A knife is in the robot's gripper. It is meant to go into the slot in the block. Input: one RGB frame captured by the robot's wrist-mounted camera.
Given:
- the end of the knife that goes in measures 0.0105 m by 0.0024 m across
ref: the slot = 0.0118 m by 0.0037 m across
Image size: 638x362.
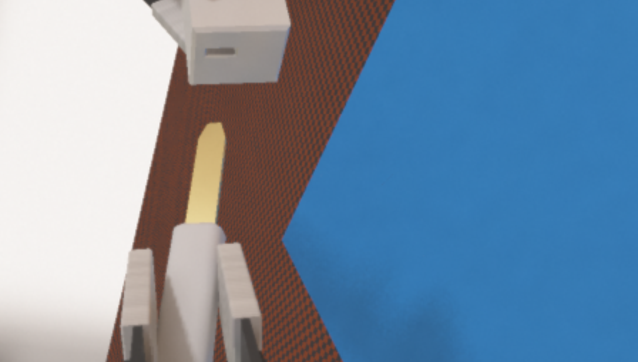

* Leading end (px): (214, 124)
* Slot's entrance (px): (221, 52)
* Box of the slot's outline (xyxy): [206, 49, 236, 56]
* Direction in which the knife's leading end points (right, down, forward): [0.13, -0.81, 0.57]
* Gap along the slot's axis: 24.7 mm
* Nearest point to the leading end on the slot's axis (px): (227, 100)
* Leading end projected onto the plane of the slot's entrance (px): (208, 77)
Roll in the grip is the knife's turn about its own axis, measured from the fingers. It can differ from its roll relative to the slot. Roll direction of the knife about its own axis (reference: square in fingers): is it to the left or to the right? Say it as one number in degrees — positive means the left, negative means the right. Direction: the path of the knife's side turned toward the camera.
+15
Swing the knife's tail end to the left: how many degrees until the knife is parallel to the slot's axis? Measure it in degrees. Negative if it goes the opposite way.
-11
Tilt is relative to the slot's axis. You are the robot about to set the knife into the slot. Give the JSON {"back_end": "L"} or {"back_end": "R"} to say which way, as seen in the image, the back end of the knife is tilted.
{"back_end": "L"}
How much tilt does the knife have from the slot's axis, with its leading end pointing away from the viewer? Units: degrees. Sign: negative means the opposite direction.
+5
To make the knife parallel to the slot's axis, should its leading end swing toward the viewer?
Yes
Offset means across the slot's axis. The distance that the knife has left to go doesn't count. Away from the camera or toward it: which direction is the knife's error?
Away from the camera.
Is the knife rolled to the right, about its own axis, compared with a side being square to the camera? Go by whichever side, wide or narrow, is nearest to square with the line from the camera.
No
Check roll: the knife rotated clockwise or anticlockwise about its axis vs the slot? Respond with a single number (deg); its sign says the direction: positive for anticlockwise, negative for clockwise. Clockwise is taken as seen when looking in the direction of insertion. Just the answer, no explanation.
+18
